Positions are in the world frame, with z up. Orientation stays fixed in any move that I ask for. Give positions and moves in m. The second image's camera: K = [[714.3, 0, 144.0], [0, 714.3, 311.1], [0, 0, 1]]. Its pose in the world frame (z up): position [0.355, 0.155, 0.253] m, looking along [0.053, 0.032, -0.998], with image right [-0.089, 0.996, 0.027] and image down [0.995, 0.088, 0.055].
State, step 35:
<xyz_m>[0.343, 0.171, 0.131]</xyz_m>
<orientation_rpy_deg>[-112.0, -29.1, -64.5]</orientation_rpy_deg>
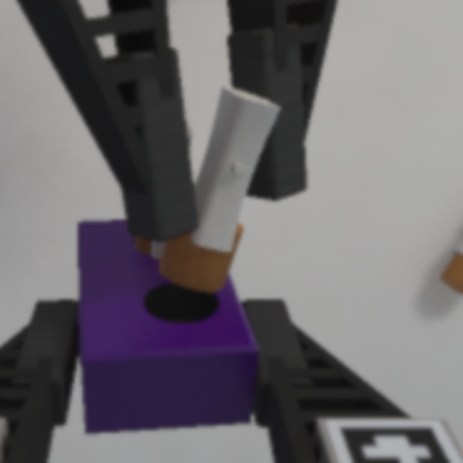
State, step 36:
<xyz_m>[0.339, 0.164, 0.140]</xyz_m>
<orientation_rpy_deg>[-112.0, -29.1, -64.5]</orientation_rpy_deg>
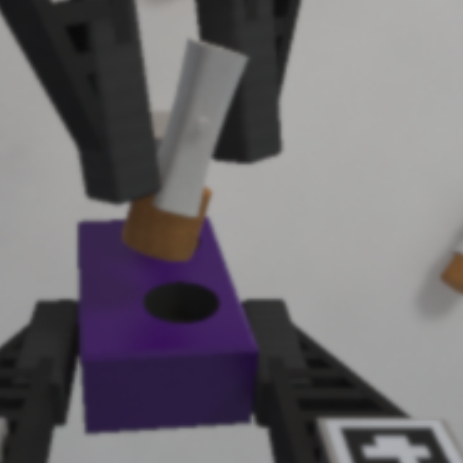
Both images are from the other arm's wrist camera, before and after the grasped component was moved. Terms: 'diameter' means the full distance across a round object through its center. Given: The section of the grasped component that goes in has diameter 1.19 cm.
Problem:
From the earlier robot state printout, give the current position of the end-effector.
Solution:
[0.339, 0.164, 0.140]
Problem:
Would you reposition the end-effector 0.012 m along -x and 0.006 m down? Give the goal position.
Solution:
[0.327, 0.164, 0.134]
